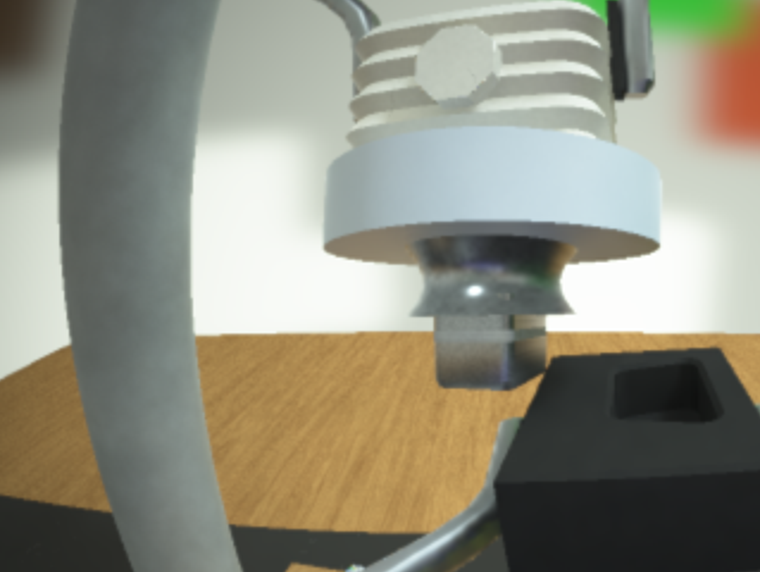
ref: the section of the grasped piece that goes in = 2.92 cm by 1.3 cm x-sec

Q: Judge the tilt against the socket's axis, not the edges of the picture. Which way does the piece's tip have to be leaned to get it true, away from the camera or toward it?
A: Away

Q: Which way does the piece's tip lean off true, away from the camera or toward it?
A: Toward

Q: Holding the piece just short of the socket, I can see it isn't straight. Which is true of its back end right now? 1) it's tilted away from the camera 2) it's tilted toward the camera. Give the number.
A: 1

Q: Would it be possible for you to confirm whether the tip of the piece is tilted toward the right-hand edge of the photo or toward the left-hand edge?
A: It is tilted toward the left-hand edge.

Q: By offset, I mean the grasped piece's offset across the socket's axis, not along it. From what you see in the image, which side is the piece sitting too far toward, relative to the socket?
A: The left

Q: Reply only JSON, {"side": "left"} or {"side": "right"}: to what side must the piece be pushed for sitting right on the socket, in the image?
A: {"side": "right"}
